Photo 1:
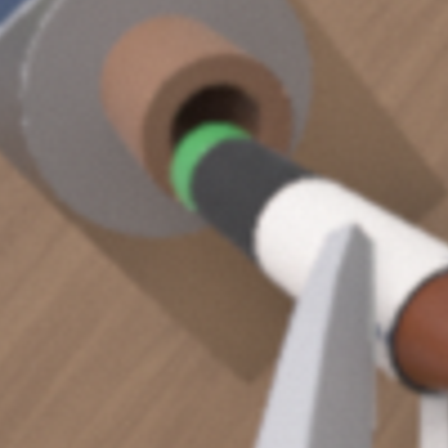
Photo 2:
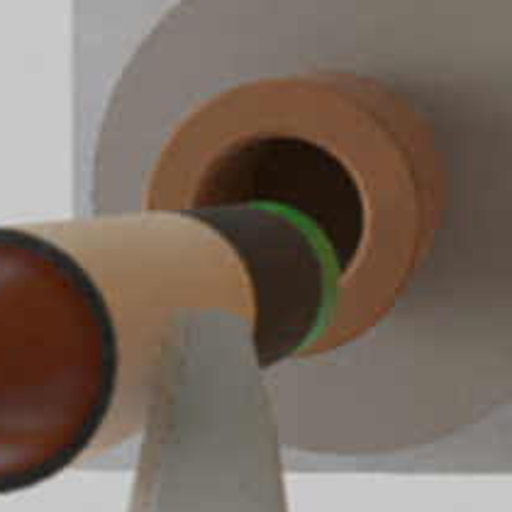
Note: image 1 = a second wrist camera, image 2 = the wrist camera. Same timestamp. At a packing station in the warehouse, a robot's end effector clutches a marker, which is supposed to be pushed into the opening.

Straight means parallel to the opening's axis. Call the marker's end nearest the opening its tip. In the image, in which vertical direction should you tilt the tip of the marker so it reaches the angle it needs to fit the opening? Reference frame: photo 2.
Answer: Up
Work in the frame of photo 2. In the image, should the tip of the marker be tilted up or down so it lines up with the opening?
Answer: up
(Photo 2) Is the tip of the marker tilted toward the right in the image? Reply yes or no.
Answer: yes
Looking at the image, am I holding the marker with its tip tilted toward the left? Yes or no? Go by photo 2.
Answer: No
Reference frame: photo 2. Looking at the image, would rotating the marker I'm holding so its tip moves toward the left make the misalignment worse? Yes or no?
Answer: No
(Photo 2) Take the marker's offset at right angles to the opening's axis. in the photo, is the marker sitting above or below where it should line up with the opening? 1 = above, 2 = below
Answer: 2
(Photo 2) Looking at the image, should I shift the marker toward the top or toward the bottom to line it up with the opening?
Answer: Shift it toward the top of the image.
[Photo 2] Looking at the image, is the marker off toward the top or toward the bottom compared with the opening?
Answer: It's off toward the bottom of the image.
